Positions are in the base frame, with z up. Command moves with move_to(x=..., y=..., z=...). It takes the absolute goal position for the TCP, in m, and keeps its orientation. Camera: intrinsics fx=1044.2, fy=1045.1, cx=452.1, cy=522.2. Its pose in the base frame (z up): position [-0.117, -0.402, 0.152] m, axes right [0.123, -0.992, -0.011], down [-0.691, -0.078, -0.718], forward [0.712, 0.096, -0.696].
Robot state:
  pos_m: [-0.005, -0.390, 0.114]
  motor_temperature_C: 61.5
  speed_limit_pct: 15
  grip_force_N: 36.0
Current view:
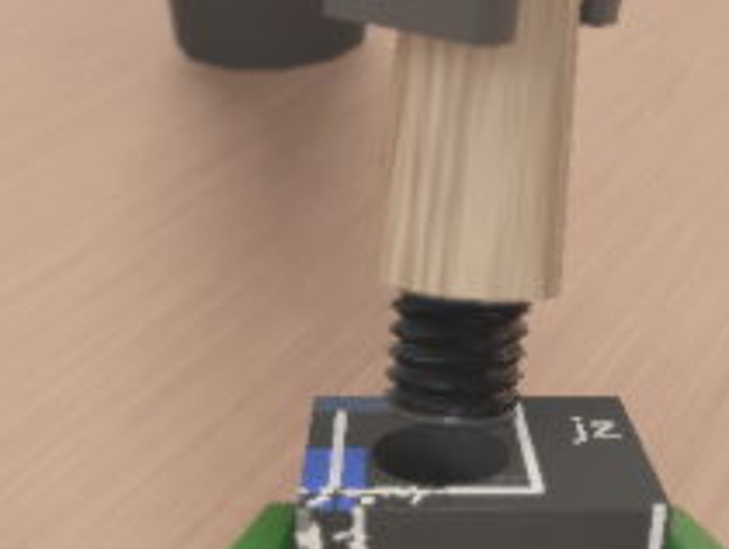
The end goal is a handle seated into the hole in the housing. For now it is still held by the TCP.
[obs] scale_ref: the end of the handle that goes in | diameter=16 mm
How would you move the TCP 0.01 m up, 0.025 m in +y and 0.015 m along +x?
move_to(x=0.010, y=-0.365, z=0.124)
